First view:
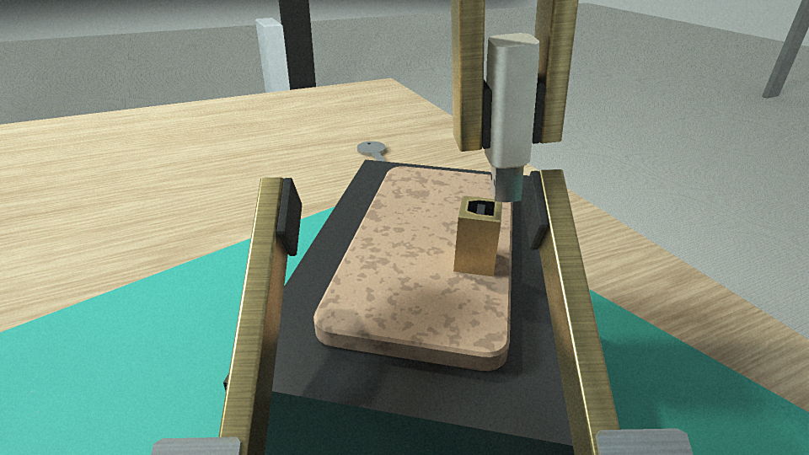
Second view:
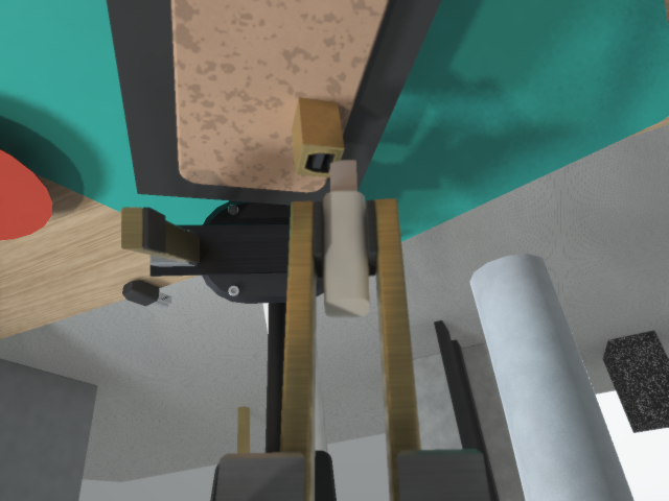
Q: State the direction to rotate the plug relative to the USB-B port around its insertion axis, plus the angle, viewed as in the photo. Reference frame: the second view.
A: clockwise, 16°
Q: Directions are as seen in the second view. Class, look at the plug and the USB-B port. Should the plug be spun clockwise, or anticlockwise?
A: clockwise
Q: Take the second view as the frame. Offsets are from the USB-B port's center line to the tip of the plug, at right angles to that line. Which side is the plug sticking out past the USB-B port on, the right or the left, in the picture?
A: right
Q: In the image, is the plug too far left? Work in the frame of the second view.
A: No
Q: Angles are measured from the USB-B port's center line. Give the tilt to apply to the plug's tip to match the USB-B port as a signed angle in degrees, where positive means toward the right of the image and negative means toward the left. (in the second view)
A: -5°
